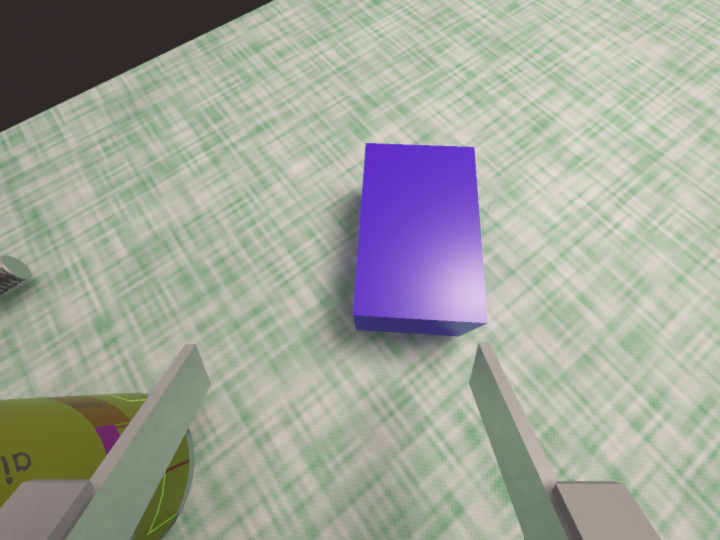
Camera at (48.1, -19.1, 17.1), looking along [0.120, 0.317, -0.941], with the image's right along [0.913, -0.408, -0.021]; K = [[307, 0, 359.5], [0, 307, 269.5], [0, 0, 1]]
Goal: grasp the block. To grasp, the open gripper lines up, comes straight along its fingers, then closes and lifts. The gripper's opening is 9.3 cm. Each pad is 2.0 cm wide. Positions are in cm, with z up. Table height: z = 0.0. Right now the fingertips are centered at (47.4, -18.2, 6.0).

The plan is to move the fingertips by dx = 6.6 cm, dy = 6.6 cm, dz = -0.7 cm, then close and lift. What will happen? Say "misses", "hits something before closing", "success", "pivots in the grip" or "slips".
misses

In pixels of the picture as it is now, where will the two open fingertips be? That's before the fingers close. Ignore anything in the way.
(315, 167) and (517, 164)
